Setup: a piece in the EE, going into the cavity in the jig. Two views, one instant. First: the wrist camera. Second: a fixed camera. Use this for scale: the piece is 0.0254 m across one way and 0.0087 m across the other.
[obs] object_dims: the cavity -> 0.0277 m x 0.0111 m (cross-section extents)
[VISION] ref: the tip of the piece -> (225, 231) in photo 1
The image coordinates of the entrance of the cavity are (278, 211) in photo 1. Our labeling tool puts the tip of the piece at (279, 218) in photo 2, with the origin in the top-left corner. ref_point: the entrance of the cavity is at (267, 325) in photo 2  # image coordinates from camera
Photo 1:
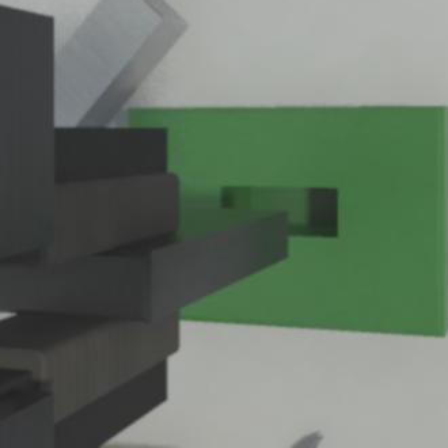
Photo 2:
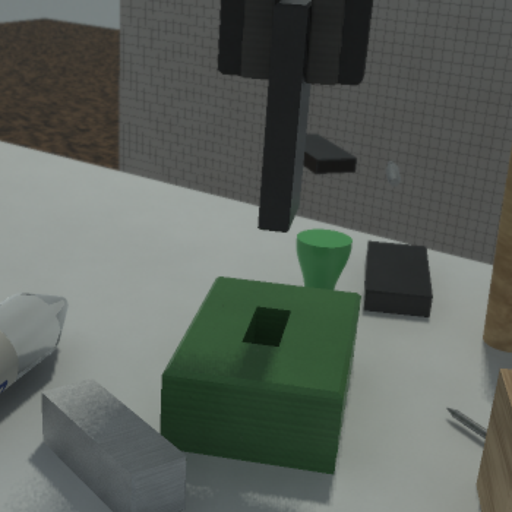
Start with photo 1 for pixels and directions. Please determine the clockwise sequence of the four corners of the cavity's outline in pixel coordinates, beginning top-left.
(220, 185), (337, 187), (337, 237), (220, 233)

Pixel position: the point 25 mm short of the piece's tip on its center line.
(171, 247)

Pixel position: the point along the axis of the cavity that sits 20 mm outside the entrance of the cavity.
(249, 219)

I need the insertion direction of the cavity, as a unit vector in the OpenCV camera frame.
[0.28, 0.00, 0.96]

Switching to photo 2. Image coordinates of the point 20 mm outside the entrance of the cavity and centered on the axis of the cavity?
(272, 264)

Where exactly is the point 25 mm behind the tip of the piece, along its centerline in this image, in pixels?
(286, 132)

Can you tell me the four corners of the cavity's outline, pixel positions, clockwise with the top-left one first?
(257, 306), (291, 310), (278, 347), (241, 342)

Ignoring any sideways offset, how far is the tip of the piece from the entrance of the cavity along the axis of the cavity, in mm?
34.4 mm

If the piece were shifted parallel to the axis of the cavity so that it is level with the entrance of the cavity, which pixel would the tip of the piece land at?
(270, 325)

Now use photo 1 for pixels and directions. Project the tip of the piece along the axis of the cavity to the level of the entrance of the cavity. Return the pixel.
(278, 215)

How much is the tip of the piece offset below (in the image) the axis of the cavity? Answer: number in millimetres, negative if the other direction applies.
0.9

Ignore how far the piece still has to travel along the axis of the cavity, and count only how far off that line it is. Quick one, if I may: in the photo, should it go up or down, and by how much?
Up, 0.9 mm
